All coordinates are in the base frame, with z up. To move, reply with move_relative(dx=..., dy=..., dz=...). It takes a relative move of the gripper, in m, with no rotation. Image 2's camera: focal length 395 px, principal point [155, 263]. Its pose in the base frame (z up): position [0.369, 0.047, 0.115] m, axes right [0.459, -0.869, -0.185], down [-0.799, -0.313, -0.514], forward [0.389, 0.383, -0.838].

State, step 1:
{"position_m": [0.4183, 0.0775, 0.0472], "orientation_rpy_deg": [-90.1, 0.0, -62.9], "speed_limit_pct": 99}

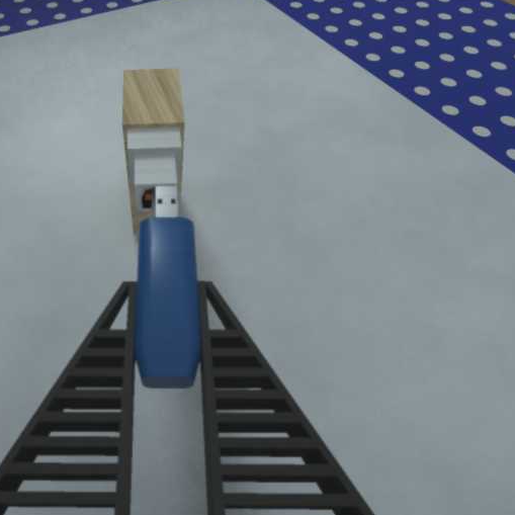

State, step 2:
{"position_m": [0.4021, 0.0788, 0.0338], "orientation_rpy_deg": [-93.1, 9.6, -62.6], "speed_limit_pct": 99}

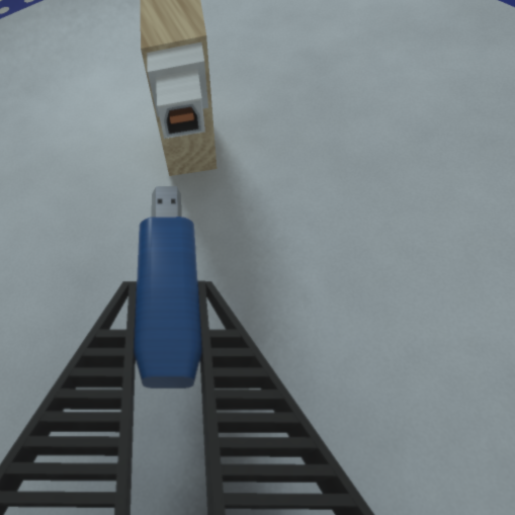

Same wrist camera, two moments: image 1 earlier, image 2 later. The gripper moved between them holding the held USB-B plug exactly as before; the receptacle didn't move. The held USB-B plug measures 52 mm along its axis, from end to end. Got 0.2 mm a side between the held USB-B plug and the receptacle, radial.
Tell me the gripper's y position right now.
0.0788 m
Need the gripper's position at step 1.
[0.4183, 0.0775, 0.0472]
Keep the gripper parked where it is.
move_relative(dx=0.0000, dy=0.0000, dz=0.0000)
